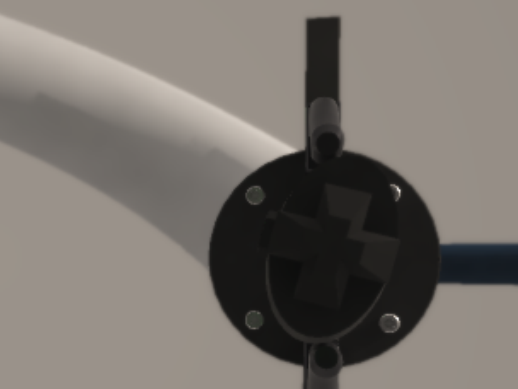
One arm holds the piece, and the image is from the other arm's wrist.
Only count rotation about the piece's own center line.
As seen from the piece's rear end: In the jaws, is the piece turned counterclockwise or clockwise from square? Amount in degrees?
counterclockwise, 15°
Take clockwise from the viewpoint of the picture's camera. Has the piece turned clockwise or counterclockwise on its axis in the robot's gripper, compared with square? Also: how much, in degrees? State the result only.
clockwise, 15°
